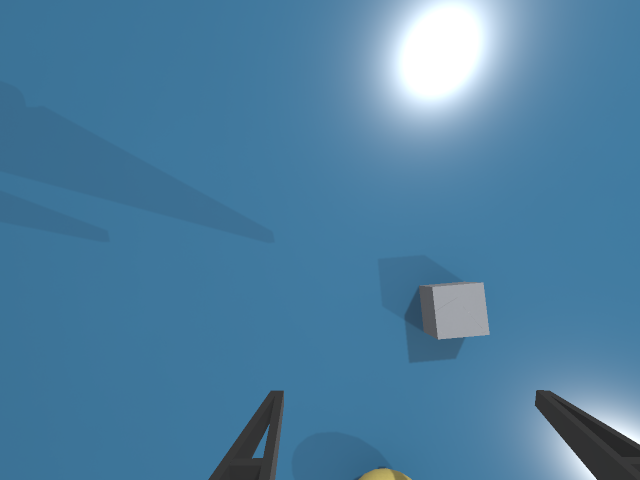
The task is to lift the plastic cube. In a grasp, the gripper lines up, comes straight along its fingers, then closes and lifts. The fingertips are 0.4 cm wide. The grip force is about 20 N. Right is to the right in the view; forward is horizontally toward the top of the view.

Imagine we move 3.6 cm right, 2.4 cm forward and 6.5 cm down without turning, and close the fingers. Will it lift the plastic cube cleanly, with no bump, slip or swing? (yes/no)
yes

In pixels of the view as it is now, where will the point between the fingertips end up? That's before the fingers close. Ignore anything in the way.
[459, 288]

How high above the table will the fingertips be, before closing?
1.2 cm
